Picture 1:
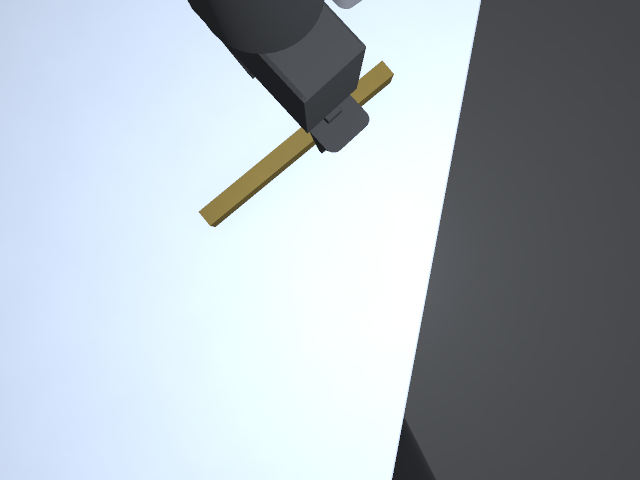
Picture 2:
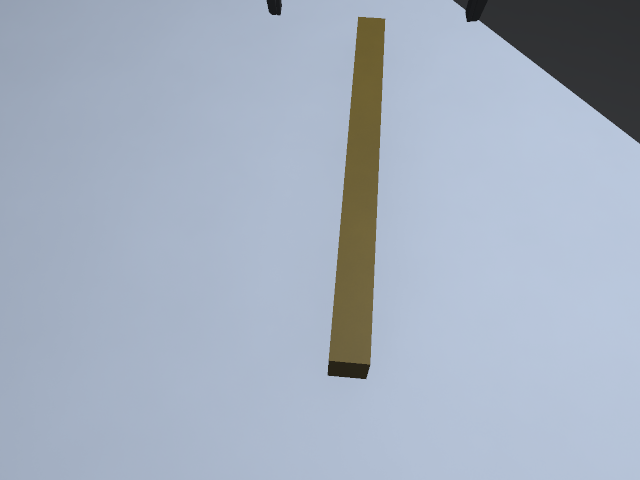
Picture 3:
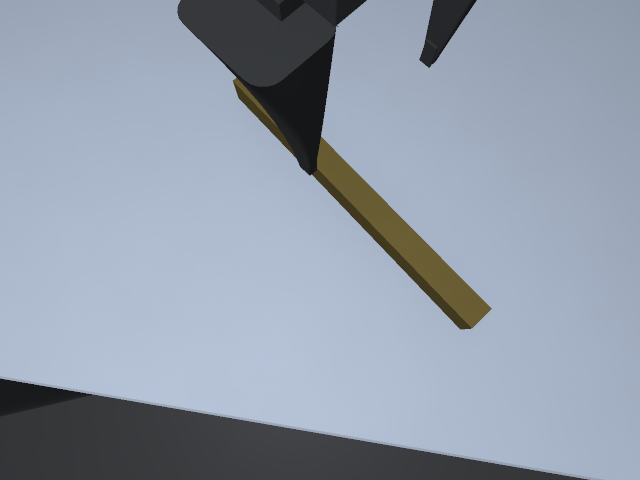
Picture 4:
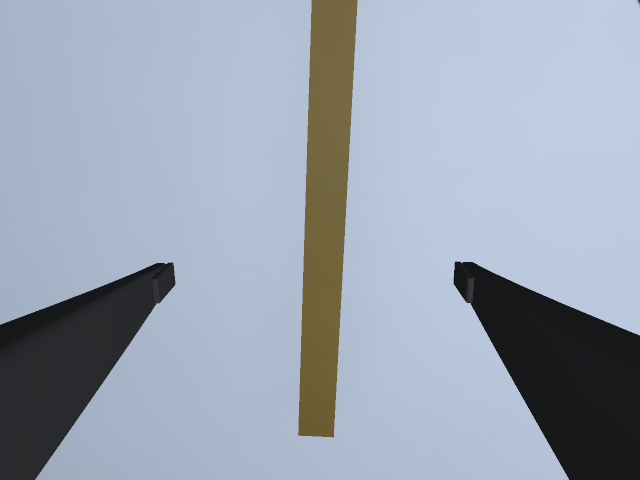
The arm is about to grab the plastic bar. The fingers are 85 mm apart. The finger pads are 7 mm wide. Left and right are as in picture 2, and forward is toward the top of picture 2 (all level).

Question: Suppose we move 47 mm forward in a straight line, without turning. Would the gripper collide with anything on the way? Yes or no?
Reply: No
